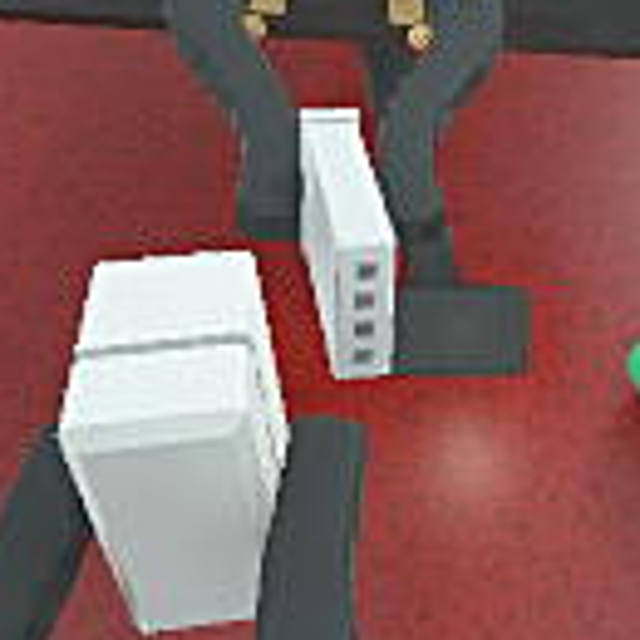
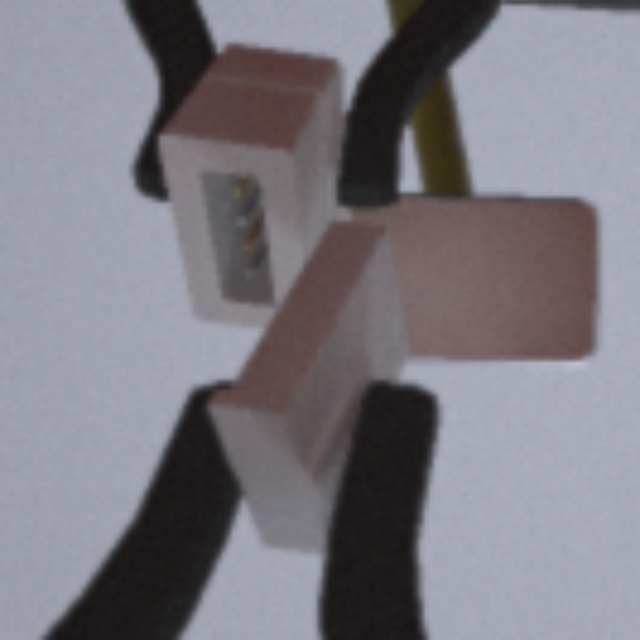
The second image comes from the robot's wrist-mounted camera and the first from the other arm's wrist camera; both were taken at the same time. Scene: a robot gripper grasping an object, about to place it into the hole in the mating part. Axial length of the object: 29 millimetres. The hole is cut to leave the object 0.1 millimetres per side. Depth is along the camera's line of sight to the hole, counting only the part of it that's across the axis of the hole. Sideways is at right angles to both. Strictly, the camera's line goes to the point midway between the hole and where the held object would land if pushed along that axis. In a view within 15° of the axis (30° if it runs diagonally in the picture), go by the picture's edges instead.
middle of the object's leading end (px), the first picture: [364, 315]
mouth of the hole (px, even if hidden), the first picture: [200, 364]
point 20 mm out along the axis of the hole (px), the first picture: [209, 256]
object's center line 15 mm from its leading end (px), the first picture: [344, 240]
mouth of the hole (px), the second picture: [239, 242]
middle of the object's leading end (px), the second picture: [372, 290]
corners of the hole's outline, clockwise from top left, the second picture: [199, 169], [259, 177], [276, 307], [222, 300]
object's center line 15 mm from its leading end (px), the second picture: [326, 381]
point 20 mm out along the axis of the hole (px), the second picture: [179, 355]
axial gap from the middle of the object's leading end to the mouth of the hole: 7.1 mm
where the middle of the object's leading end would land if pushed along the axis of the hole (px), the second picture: [385, 253]
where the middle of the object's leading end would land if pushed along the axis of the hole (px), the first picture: [369, 355]
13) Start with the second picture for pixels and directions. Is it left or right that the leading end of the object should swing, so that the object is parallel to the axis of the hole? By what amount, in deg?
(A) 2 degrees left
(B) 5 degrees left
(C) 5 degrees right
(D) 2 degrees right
B
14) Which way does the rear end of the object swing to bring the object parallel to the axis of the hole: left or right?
right
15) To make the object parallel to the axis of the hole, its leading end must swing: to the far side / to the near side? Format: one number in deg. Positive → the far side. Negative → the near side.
+3
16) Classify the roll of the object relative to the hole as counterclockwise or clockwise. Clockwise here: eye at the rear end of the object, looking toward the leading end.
counterclockwise
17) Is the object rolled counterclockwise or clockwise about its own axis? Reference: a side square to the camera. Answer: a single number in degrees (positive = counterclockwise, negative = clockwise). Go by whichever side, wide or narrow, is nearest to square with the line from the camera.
+28
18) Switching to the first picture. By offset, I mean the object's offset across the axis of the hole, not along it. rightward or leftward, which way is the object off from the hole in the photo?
rightward
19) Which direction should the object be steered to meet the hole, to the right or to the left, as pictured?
It should be steered to the left.
